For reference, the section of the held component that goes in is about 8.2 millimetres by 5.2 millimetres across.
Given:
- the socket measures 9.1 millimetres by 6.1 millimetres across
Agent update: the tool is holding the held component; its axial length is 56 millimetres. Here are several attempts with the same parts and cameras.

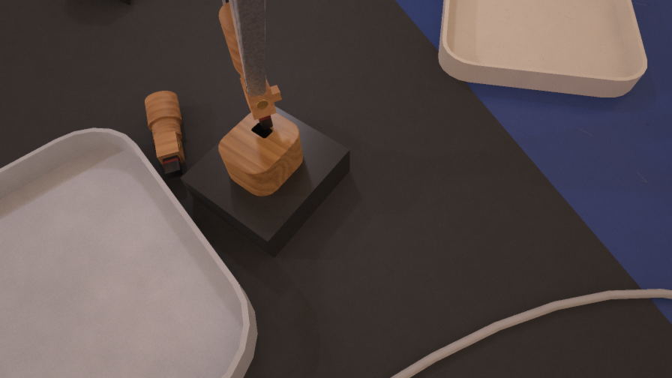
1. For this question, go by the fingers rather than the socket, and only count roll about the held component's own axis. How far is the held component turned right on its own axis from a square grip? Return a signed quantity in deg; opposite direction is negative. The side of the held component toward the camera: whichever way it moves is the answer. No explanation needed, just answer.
+3

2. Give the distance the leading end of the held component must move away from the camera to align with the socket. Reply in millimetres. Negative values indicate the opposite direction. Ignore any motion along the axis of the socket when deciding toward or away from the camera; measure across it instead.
-2.8
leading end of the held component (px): [265, 122]

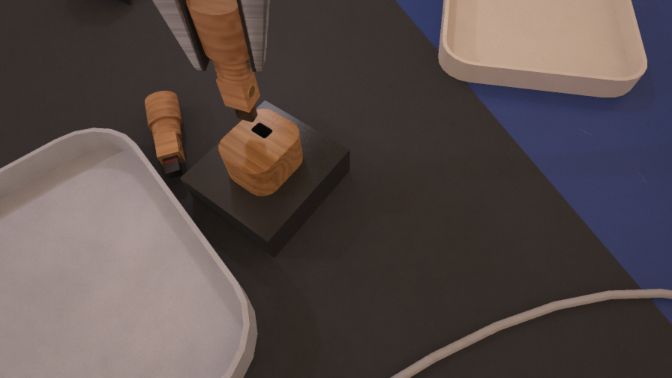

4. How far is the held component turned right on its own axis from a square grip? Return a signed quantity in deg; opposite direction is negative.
-18

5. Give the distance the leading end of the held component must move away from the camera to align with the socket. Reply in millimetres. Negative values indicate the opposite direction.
-2.0
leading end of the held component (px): [247, 116]

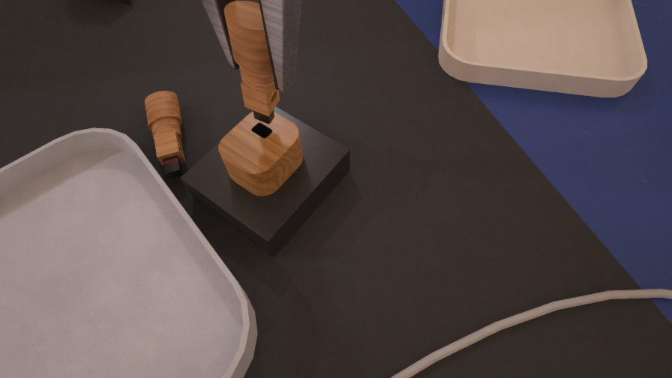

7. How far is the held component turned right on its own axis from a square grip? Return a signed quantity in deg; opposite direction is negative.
+14

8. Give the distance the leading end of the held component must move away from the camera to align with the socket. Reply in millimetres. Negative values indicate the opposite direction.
-1.8
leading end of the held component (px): [264, 117]

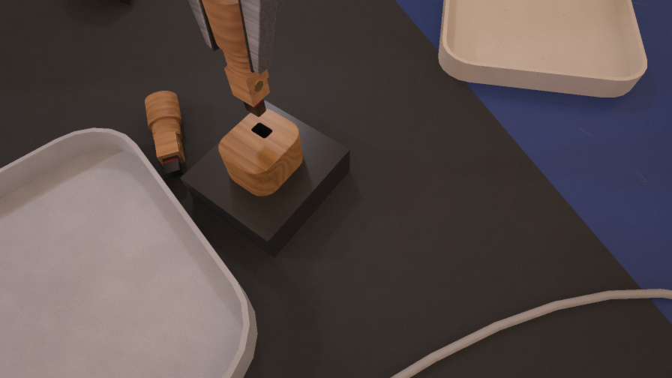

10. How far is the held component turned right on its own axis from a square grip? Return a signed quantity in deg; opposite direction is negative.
0

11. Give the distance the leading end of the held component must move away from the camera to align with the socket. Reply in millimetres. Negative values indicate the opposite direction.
0.0
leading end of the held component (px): [256, 110]

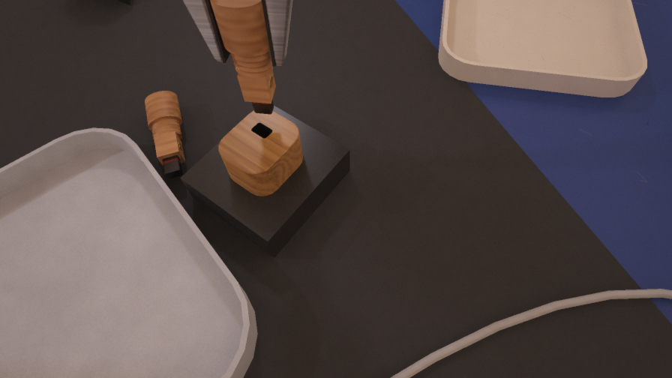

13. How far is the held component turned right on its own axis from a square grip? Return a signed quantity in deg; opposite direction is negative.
0

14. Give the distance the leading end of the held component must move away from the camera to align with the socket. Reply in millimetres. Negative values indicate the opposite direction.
-3.9
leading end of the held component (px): [264, 109]

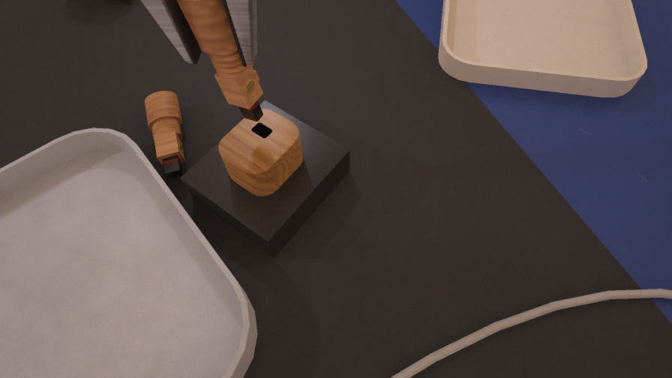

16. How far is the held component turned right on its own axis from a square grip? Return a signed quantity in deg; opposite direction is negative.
-21

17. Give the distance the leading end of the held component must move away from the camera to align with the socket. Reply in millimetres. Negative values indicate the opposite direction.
+1.1
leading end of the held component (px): [253, 116]
